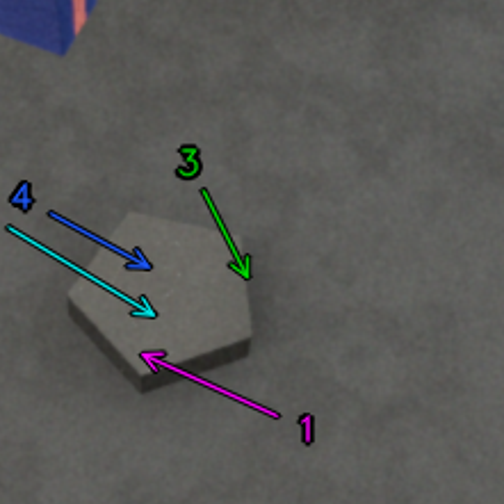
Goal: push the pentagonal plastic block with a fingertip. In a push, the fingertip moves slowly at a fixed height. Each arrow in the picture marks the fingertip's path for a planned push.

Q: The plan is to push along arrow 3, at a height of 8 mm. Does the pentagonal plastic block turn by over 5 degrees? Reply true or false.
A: true
